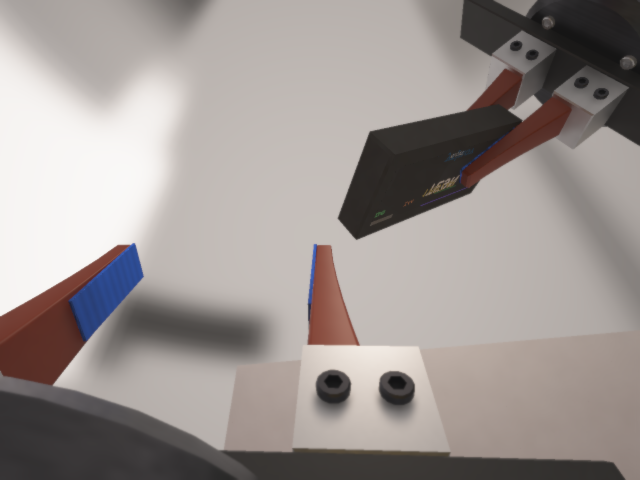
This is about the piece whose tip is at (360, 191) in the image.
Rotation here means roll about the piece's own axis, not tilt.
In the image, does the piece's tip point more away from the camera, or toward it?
Toward
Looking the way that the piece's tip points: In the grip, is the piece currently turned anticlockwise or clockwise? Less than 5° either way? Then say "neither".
neither
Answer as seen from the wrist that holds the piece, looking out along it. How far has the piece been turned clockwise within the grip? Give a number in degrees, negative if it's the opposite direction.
0
